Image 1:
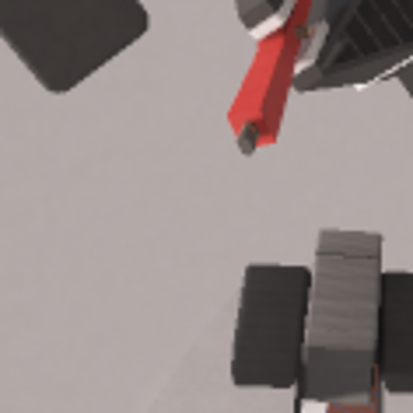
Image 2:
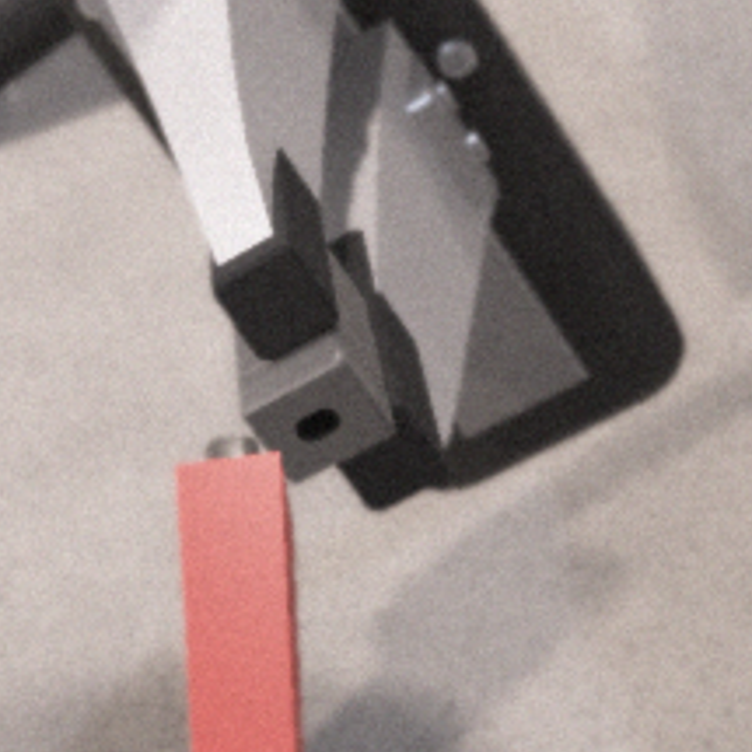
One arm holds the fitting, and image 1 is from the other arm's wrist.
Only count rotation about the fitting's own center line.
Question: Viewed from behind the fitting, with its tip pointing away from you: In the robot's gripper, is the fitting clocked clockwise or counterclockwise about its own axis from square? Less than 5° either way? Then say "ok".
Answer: Counterclockwise

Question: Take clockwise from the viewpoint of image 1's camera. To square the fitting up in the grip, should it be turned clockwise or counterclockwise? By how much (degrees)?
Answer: Counterclockwise, 17°

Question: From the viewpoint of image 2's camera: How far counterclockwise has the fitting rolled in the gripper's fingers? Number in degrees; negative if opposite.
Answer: 17

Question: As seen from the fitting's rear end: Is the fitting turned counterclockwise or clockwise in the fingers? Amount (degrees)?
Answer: Counterclockwise, 17°
